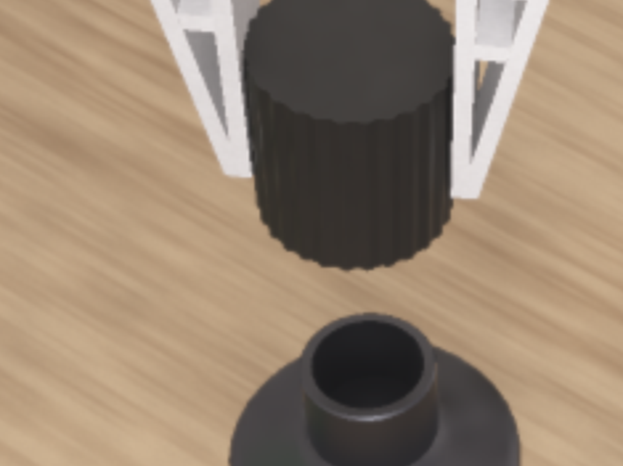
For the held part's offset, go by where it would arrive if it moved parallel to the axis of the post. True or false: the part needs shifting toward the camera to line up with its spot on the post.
True
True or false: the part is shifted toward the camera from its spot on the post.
False
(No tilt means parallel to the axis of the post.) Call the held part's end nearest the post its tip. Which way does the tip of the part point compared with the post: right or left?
Left
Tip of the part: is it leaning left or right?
Left.
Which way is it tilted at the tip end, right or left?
left
